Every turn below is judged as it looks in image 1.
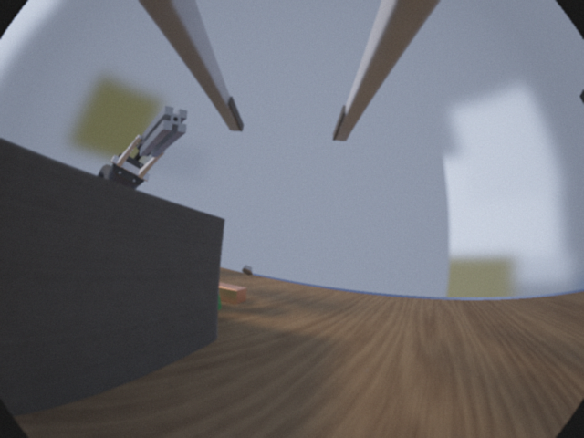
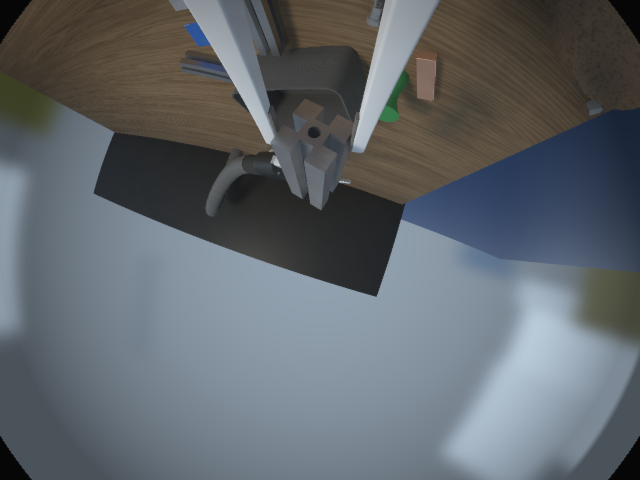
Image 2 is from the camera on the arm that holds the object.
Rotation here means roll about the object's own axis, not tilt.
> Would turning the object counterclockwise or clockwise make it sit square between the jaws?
Clockwise
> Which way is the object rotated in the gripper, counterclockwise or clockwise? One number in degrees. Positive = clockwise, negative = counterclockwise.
-25
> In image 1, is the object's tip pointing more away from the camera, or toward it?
Toward
